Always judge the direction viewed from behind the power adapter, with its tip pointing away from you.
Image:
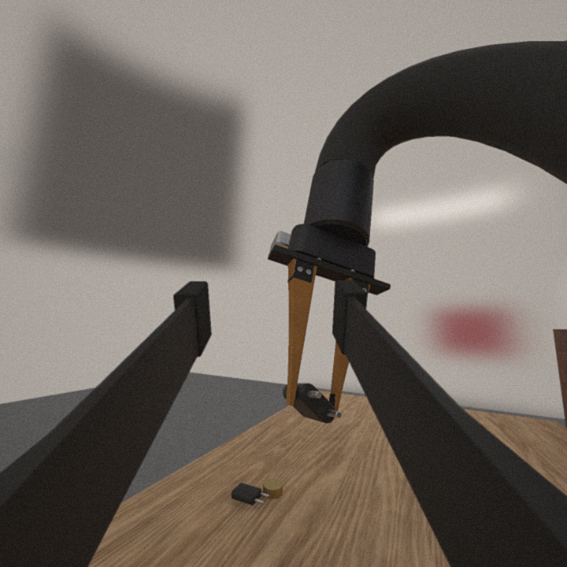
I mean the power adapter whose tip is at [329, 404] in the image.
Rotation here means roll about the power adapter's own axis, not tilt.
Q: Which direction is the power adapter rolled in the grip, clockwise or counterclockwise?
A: counterclockwise
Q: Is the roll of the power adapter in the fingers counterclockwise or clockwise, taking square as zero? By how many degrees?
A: counterclockwise, 30.6°
